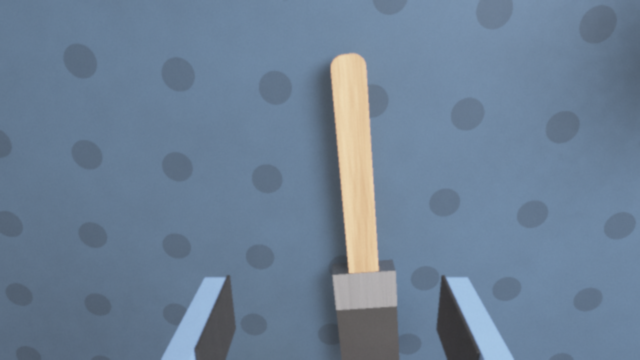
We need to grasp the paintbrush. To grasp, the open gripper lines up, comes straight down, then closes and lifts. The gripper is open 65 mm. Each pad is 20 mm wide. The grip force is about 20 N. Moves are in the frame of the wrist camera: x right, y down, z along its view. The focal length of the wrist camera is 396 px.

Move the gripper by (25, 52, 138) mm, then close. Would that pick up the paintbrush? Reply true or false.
true

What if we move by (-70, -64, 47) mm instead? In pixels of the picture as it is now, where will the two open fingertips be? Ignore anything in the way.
(97, 122) and (244, 120)

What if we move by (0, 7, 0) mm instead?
(233, 324) and (438, 325)

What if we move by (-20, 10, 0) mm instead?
(169, 334) and (373, 335)

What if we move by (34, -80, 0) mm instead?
(339, 52) and (546, 48)

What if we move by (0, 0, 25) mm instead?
(247, 282) and (418, 282)

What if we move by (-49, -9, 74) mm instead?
(169, 238) and (296, 238)
